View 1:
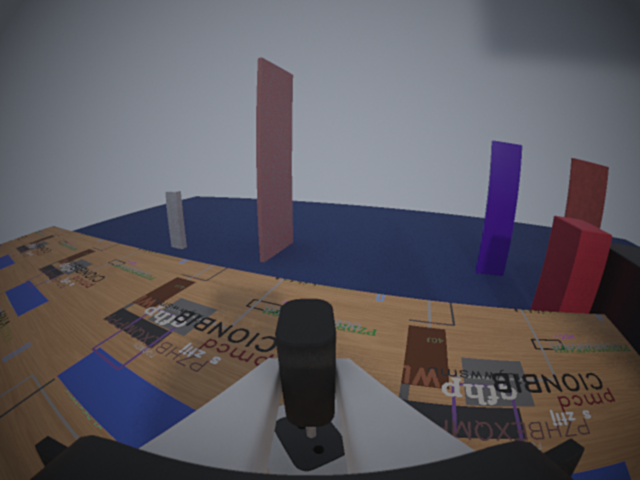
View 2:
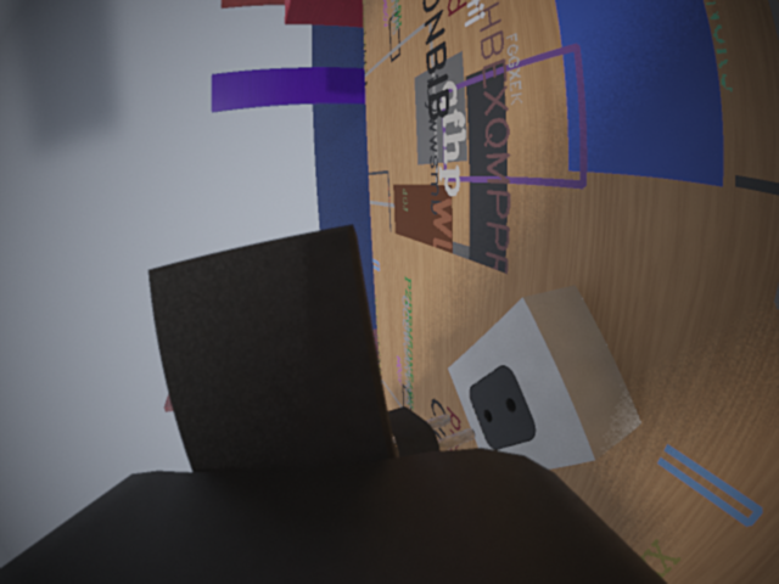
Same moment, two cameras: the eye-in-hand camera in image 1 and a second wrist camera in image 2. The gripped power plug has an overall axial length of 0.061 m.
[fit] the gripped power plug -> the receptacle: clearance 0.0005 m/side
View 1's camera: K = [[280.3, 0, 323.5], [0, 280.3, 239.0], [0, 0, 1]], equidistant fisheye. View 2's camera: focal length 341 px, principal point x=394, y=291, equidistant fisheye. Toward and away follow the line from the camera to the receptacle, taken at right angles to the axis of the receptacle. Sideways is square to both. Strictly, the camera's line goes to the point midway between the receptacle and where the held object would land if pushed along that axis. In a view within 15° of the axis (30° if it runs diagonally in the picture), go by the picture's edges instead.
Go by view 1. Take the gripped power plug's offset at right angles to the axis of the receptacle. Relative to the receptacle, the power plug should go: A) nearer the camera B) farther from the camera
B
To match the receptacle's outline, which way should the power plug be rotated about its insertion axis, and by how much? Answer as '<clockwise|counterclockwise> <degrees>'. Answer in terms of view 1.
counterclockwise 28
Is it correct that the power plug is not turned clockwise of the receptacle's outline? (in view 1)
No
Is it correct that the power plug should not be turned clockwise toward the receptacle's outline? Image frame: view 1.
Yes
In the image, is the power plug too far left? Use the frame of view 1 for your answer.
No
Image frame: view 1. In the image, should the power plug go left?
Yes
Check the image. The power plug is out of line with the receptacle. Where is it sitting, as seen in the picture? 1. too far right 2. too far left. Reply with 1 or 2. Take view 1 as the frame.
1
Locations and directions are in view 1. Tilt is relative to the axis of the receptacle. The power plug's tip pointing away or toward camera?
toward
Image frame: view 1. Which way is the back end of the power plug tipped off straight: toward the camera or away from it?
The back end is tipped away from the camera.
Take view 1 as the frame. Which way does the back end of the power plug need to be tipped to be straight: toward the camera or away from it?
The back end needs to be tipped toward the camera.
